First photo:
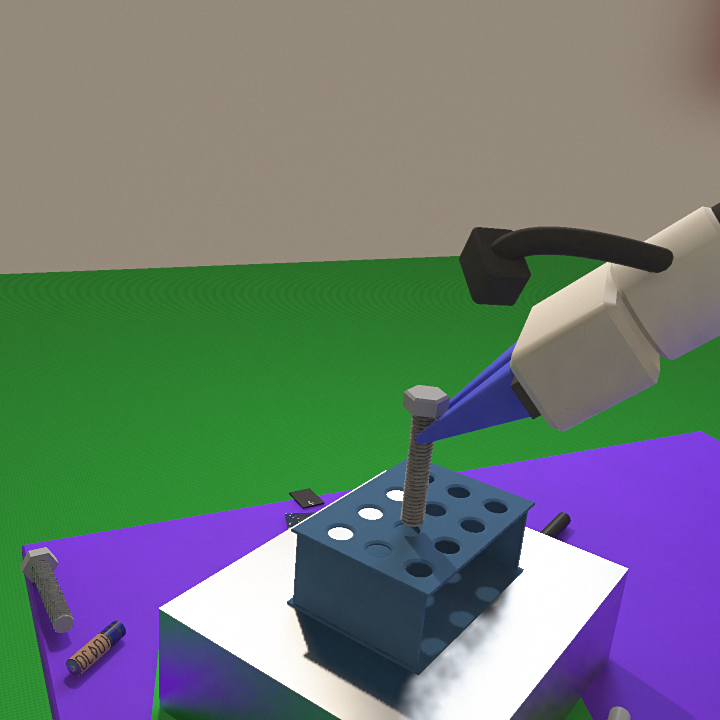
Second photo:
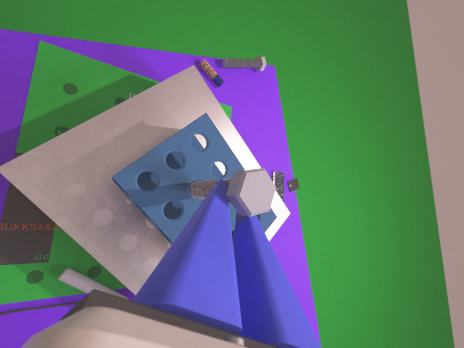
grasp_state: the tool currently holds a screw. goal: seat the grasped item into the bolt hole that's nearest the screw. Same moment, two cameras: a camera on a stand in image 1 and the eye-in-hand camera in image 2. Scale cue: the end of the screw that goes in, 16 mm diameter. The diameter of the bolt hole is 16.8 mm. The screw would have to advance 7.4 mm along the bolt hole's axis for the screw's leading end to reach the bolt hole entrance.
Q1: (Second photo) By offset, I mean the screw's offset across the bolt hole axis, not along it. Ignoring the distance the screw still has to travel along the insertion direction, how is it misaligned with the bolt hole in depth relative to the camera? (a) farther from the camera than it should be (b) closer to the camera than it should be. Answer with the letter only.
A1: b

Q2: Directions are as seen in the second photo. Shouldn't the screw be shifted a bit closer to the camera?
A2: No

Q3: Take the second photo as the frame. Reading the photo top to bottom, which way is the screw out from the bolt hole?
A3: Toward the bottom

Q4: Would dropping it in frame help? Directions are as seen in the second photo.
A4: No

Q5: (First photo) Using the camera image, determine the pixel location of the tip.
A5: [412, 520]

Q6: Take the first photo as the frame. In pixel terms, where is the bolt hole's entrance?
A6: [408, 528]

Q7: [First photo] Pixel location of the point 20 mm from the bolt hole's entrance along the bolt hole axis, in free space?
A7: [411, 501]

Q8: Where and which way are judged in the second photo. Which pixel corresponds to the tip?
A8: [197, 189]

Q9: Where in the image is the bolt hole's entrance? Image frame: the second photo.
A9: [197, 188]

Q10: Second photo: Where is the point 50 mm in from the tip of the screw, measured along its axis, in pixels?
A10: [222, 190]

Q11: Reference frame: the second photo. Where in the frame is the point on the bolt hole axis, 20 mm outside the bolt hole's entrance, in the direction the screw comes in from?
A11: [205, 188]

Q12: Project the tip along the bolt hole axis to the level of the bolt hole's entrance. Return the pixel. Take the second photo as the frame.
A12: [194, 189]

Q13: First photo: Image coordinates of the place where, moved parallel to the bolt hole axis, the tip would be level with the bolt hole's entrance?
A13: [411, 530]
